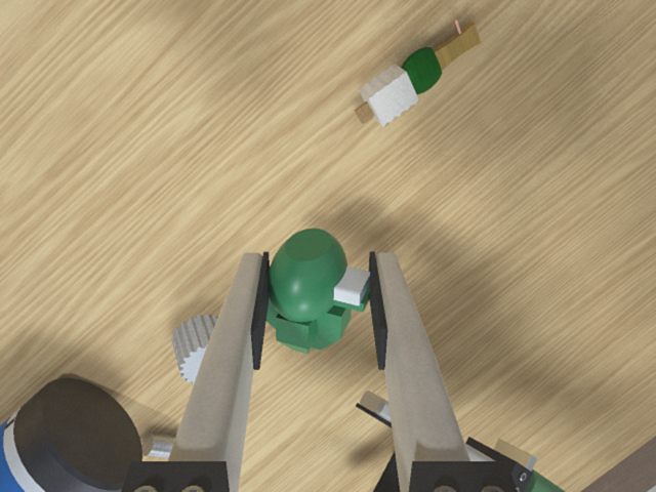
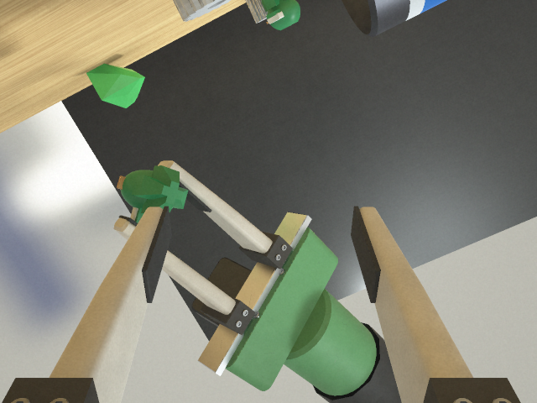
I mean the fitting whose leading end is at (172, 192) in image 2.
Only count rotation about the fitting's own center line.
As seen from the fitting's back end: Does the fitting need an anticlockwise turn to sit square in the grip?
yes

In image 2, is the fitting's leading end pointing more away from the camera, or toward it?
toward
